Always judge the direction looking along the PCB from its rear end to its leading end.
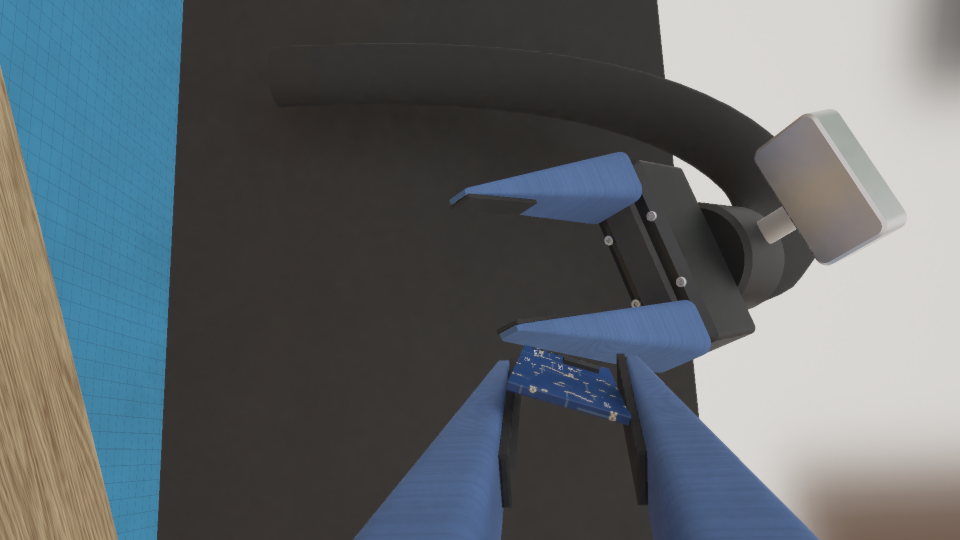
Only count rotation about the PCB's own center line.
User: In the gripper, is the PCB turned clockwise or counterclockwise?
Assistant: clockwise

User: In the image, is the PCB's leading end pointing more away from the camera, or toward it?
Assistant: away
